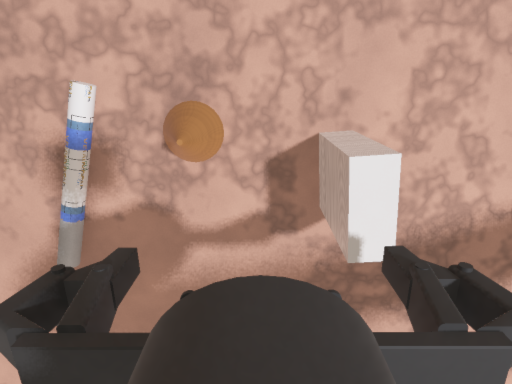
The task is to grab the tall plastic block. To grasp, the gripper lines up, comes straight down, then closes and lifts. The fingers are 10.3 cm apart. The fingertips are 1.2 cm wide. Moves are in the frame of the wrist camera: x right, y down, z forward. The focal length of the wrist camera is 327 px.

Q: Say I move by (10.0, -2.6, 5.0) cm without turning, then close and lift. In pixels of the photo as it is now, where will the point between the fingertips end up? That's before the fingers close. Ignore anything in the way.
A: (433, 195)

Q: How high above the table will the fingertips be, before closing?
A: 5.9 cm

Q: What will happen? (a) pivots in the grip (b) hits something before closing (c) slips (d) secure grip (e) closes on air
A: b
